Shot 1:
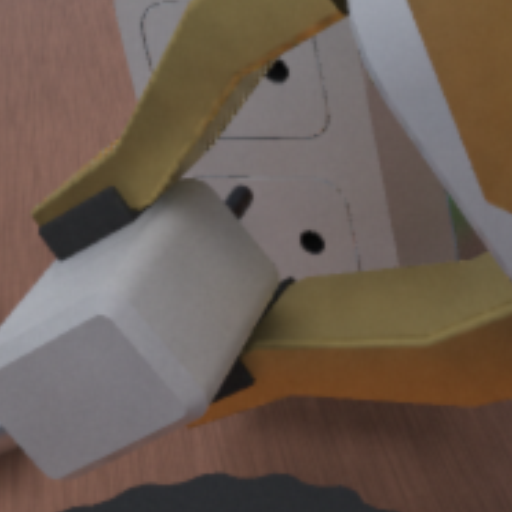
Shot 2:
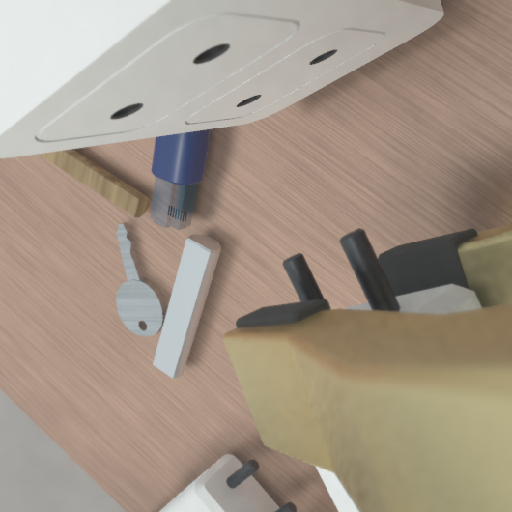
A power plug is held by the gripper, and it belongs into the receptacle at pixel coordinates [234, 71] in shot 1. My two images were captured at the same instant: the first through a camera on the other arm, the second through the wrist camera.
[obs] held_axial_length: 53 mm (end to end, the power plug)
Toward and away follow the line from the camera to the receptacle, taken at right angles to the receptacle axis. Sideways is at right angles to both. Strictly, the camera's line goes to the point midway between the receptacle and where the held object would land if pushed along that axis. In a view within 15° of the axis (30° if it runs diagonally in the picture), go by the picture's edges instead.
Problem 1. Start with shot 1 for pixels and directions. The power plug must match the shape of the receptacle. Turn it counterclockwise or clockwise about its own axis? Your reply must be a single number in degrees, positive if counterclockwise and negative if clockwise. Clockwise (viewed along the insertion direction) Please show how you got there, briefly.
Across its tip, its midline runs from (200, 206) to (213, 222)
Matched to the receptacle, that would run from (204, 205) to (209, 224)
So it's rolled about 27° counterclockwise
=> -27

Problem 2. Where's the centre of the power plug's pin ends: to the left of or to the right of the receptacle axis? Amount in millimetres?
right, 15.7 mm

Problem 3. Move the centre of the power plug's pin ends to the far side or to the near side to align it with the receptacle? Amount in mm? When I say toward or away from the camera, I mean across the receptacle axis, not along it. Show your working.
Shot 1: tip at (207, 214), receptacle at (234, 71)
Shot 2: tip at (318, 245), receptacle at (166, 84)
Let g be the gap along the axis, d the offset away from shot 1's camera, and s the offset to the right in shot 1
s ≈ 15.7 mm
In shot 1 it looks 22.3 mm out along the axis: 0.6 g + 0.8 d - 0.03 s = 22.3
In shot 2 it looks 33.8 mm out along the axis: 0.97 g + 0.24 d + 0.06 s = 33.8
Solving: g = 32.9 mm, d = 3.8 mm
=> near side, 3.8 mm

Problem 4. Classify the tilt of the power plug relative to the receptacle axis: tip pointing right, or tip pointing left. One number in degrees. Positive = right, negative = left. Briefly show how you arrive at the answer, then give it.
Tip at (207, 214)
50 mm back along its center line: (86, 385)
If it were straight, that would be at (63, 375)
The difference has a component of 23.5 px right
At about 6.34 px/mm, that's 23.5 / 6.34 = 3.7 mm
Its rear end leans asin(3.7 / 50) = 4° that way, so its tip points left
=> -4
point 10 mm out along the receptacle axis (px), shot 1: (212, 92)
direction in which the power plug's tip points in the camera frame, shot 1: [0.23, -0.38, 0.90]
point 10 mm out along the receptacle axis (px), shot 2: (191, 145)
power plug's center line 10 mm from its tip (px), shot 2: (342, 296)
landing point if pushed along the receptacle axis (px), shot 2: (248, 62)
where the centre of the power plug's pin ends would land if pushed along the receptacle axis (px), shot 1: (278, 134)
